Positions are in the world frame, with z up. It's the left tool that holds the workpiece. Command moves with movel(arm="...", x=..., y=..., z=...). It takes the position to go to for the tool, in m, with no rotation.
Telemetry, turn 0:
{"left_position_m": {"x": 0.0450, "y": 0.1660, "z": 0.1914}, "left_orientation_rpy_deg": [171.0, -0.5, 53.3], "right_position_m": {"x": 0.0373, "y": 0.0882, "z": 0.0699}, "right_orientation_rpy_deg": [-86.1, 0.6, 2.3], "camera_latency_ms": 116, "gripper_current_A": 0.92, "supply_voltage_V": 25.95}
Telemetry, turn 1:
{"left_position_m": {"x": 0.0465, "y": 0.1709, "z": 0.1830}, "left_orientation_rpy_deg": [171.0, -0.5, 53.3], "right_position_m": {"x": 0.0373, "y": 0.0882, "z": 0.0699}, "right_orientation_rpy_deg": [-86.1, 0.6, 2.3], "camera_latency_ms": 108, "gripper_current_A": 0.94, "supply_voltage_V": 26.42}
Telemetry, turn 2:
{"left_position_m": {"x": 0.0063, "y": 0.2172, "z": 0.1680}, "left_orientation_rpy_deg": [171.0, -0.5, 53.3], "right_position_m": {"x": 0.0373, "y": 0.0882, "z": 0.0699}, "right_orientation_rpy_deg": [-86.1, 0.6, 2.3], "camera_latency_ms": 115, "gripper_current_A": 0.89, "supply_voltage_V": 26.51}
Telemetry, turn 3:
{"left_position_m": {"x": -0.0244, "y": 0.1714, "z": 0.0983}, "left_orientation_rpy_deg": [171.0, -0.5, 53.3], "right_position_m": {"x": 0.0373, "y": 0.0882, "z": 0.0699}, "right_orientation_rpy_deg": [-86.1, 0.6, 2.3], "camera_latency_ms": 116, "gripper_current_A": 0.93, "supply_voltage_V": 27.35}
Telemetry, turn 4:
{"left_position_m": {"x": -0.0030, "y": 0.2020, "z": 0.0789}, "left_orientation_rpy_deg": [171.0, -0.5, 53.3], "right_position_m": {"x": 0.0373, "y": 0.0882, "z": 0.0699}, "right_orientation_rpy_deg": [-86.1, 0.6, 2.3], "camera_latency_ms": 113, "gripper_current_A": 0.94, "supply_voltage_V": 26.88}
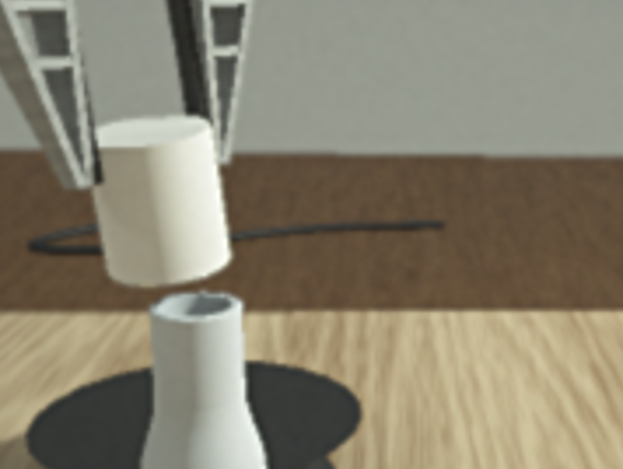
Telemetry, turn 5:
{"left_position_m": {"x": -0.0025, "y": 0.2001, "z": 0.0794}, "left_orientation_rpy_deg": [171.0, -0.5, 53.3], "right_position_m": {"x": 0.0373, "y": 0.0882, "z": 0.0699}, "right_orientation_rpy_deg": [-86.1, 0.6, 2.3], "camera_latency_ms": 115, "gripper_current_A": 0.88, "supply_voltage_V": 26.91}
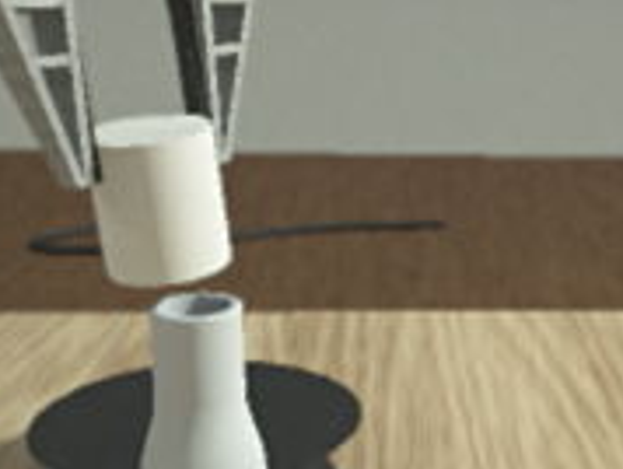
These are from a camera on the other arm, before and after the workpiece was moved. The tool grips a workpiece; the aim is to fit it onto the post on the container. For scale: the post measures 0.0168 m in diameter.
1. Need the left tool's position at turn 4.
{"x": -0.0030, "y": 0.2020, "z": 0.0789}
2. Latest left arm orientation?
[171.0, -0.5, 53.3]
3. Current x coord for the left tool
-0.0025
